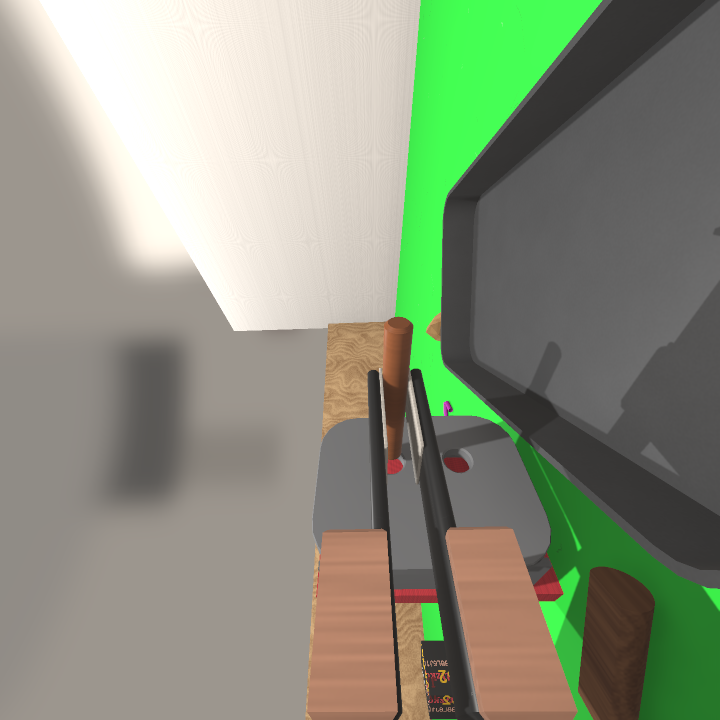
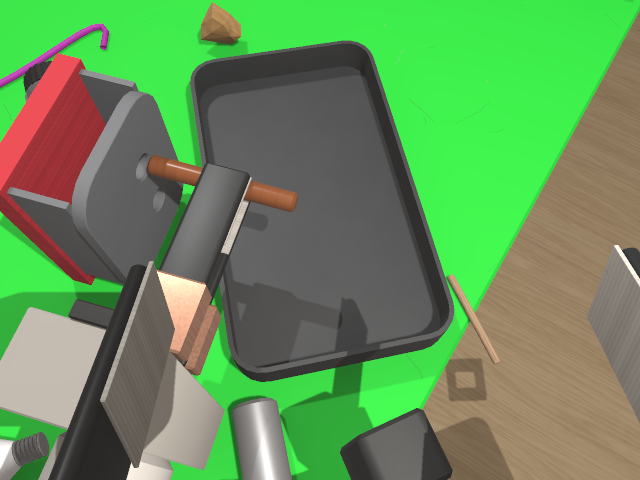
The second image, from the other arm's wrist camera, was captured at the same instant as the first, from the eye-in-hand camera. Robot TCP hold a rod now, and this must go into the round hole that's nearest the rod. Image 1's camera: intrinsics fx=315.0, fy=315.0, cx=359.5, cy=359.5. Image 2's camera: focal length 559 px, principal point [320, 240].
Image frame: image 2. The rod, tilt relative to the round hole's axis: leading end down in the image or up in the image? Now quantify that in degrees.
0°
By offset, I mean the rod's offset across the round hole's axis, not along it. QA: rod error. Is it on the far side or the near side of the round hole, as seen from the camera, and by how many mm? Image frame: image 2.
Far side, 2 mm
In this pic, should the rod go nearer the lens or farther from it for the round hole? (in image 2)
Nearer
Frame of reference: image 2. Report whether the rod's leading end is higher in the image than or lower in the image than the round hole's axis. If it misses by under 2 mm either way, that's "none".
higher
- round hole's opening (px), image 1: [390, 460]
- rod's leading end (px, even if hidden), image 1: [390, 452]
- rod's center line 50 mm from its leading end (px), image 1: [395, 372]
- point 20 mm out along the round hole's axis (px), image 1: [391, 434]
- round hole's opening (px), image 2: [143, 167]
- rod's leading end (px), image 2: [150, 164]
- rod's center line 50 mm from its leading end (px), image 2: [251, 191]
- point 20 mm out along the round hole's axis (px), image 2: [183, 178]
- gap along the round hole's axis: 0.2 cm
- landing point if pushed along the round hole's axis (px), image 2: [146, 162]
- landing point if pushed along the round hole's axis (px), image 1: [390, 455]
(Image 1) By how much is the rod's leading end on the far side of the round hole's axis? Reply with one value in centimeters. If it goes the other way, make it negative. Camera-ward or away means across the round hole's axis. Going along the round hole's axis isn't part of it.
0.3
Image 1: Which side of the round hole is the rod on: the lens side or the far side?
the far side
